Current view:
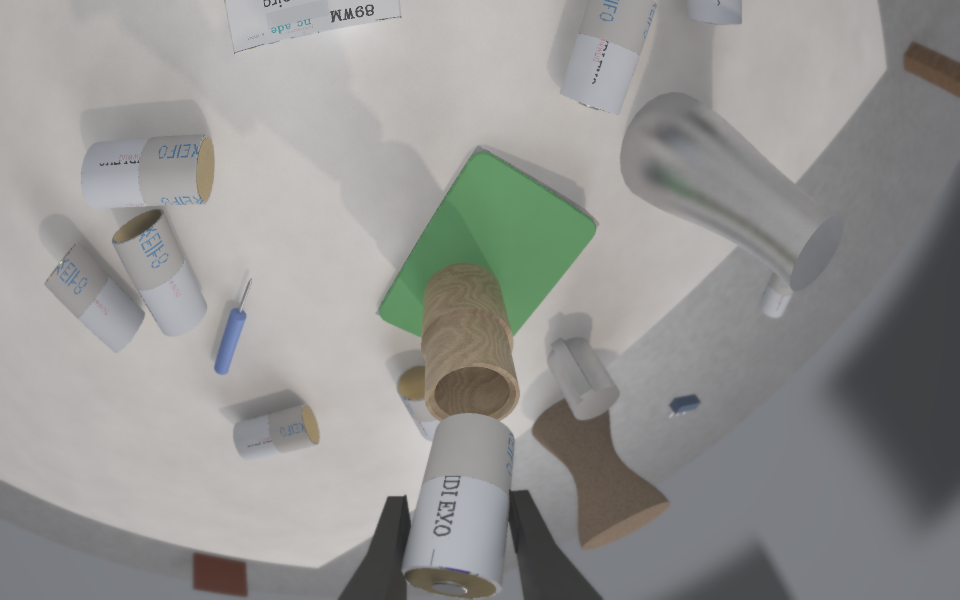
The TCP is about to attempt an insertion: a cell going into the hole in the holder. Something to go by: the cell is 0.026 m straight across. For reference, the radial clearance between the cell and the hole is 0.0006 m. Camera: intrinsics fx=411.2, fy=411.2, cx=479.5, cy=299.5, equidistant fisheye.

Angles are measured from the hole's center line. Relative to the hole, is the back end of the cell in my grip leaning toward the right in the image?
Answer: No
